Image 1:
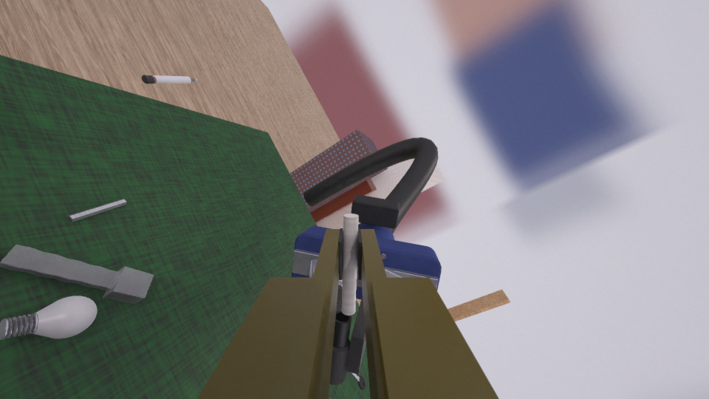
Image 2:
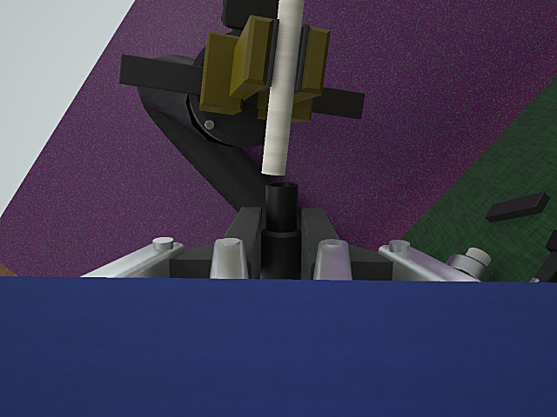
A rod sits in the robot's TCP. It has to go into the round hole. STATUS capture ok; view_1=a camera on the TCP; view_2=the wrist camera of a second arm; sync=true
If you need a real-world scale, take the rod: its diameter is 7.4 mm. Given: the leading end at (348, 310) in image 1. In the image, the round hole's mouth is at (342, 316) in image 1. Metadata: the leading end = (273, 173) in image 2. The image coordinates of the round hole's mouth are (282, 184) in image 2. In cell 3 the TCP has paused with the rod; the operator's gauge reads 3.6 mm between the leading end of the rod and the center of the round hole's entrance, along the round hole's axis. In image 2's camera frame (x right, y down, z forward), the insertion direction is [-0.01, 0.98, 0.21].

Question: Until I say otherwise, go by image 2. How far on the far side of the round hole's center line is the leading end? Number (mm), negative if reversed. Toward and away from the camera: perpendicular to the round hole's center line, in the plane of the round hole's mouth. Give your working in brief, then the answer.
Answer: Image 2: leading end at (273, 173), round hole at (282, 184)
Image 1: leading end at (348, 310), round hole at (342, 316)
Let g be the gap along the axis, d the offset away from image 2's camera, and s the offset to the right in image 2
s ≈ -2.8 mm
In image 2 it looks 3.3 mm out along the axis: 0.99 g + 0.16 d = 3.3
In image 1 it looks 3.4 mm out along the axis: 0.81 g - 0.58 d + 0.07 s = 3.4
Solving: g = 3.5 mm, d = -1.3 mm
=> -1.3
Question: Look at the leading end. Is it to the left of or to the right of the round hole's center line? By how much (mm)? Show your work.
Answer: Leading end at (273, 173), round hole at (282, 184)
Gap along the axis ≈ 3.6 mm
Pushed straight in, it lands at (273, 185)
Its miss has a component of 8.9 px left
Scale that way ≈ 3.16 px/mm
Offset = 8.9 / 3.16 = 2.8 mm
=> Left, 2.8 mm
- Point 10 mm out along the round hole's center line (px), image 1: (344, 300)
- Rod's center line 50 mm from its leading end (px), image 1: (351, 221)
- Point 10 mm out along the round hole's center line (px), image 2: (282, 153)
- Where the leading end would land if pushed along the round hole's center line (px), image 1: (347, 316)
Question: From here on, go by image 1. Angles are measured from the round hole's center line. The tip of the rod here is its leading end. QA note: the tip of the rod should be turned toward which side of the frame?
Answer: Left
